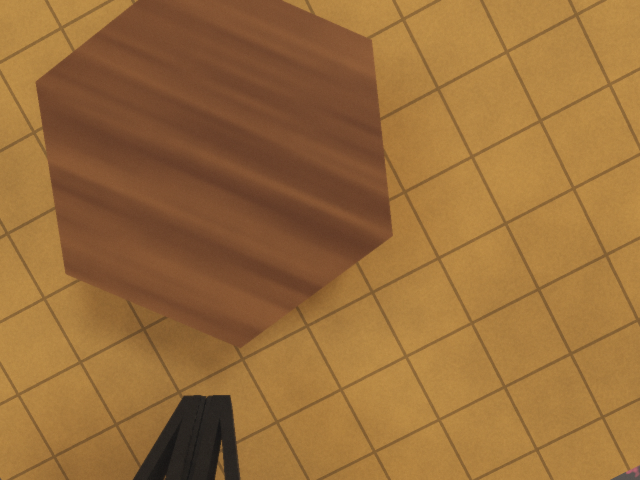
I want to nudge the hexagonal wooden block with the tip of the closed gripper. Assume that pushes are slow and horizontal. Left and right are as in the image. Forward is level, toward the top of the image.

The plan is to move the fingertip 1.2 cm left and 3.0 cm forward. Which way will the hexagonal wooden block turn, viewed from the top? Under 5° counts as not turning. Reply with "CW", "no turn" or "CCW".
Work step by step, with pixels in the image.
The push goes from (208, 401) to (145, 257).
In the image, it goes mostly up.
The center of mass is at (232, 166). Projected to the push's height, it's at (221, 161).
The push's line passes left of the center of mass.
Pushing up, left of the center of mass, turns it clockwise.
Answer: CW
